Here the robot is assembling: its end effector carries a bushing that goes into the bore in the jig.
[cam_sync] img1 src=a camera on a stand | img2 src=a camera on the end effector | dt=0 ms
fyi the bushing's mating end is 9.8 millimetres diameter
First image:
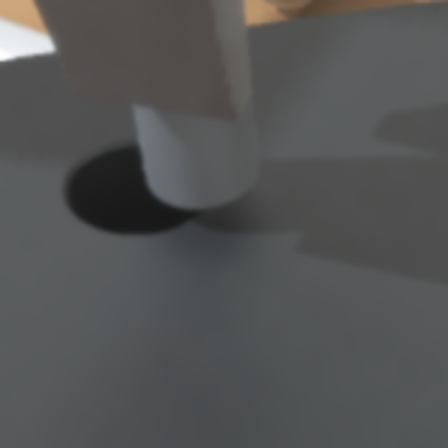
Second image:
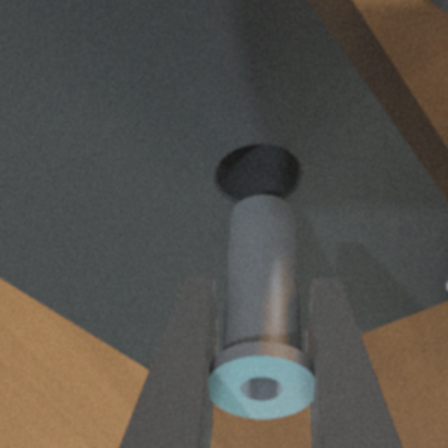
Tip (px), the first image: (204,169)
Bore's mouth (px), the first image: (138,186)
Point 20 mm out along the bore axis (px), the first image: (131,1)
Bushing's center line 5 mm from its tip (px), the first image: (196,126)
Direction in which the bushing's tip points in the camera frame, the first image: [0.05, 0.76, 0.65]
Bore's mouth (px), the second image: (258,176)
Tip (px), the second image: (263,219)
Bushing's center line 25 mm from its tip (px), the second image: (262,361)
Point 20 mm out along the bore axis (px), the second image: (269,289)
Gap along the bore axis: 3.2 mm
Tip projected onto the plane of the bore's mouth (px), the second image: (261,203)
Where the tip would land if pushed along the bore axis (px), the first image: (204,197)
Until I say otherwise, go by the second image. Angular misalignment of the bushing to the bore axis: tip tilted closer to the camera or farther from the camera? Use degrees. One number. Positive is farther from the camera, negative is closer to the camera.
5
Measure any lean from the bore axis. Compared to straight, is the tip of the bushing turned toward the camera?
No
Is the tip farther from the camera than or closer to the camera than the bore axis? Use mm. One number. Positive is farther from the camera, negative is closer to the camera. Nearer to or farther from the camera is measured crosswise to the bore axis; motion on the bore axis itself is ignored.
5.9
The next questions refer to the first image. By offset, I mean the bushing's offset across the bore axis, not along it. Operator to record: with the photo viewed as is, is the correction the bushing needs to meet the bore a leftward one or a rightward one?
Leftward
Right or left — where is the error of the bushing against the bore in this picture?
Right
